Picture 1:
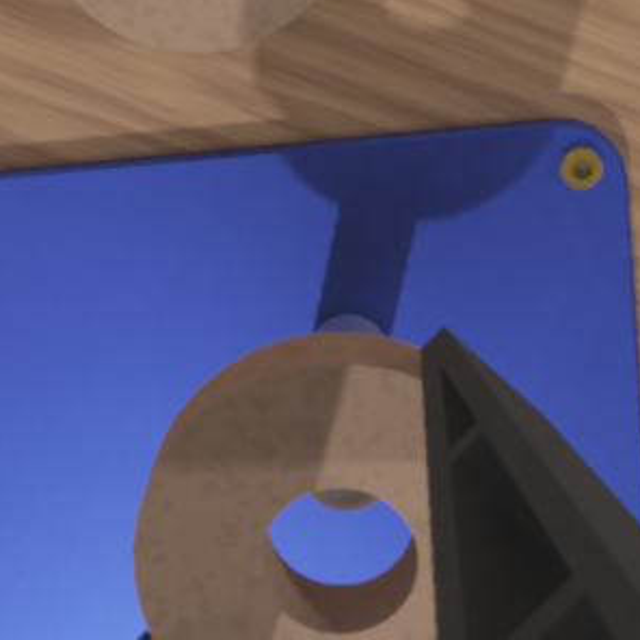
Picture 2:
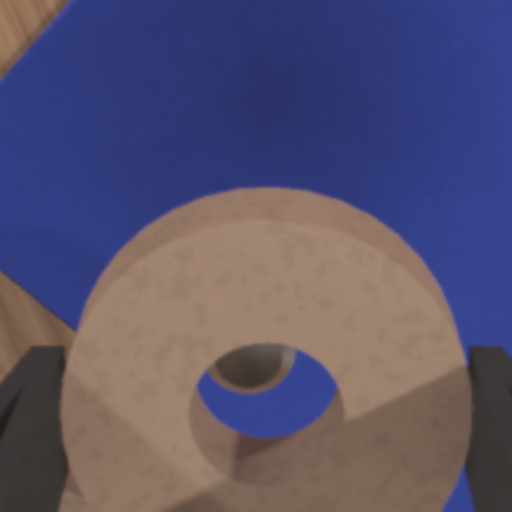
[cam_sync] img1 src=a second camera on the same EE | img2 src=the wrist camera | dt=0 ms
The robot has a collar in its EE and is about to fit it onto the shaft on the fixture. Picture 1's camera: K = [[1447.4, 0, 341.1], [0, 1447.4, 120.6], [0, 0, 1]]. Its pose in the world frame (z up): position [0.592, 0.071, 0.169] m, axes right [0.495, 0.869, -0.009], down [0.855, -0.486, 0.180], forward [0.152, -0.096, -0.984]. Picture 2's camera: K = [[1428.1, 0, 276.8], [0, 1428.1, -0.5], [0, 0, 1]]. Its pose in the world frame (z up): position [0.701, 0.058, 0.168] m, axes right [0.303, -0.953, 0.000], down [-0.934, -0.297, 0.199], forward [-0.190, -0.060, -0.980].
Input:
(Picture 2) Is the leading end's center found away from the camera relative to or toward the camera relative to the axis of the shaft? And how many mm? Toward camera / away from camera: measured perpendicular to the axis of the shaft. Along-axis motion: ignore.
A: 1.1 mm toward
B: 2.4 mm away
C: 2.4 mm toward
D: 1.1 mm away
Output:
A
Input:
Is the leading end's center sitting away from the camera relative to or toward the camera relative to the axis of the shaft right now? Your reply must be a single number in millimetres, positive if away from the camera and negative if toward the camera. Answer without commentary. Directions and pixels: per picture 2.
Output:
-1.1
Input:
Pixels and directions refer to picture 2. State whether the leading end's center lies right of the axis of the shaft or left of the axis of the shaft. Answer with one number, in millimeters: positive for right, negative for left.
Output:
1.9
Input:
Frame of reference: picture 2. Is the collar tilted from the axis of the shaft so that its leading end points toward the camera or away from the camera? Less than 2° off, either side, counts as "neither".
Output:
neither
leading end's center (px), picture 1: (340, 516)
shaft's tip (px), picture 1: (346, 471)
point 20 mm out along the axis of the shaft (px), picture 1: (345, 573)
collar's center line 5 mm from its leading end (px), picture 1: (340, 541)
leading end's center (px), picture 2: (267, 370)
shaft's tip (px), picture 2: (248, 355)
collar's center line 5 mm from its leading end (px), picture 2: (266, 395)
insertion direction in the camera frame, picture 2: [0.00, -0.20, 0.98]
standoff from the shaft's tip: 5.2 mm
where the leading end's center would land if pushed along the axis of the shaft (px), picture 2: (267, 346)
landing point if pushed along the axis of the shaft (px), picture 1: (341, 492)
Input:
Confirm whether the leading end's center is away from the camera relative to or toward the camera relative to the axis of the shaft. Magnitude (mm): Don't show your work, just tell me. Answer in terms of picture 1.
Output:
2.1 mm away
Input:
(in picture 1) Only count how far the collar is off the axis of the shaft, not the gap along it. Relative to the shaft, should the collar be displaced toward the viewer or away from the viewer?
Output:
Toward the viewer
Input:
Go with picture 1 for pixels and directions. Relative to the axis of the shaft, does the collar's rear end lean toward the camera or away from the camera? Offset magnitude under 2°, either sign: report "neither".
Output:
neither
